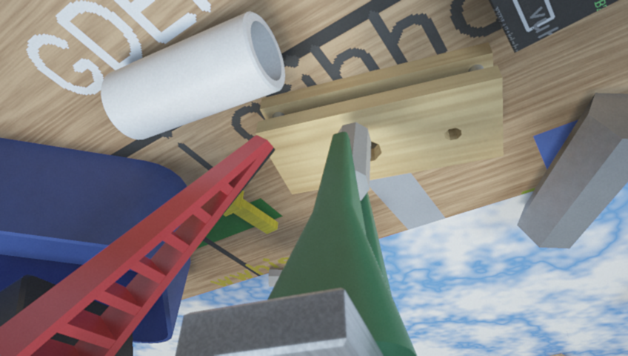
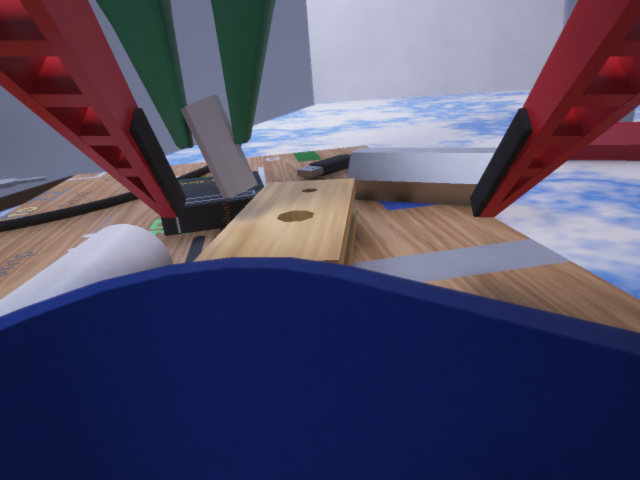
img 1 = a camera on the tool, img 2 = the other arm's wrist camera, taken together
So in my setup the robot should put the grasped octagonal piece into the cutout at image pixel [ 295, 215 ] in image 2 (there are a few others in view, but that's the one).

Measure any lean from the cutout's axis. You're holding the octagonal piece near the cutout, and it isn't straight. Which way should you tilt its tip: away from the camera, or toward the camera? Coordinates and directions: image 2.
away
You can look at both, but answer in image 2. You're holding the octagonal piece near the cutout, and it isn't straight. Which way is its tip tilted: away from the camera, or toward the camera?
toward
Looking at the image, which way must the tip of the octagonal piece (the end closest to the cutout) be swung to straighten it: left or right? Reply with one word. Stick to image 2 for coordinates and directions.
left
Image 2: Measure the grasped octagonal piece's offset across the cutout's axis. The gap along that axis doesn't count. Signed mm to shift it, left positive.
-16.1 mm
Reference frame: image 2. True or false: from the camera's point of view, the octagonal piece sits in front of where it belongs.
False
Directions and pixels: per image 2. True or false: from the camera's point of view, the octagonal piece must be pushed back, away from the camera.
False
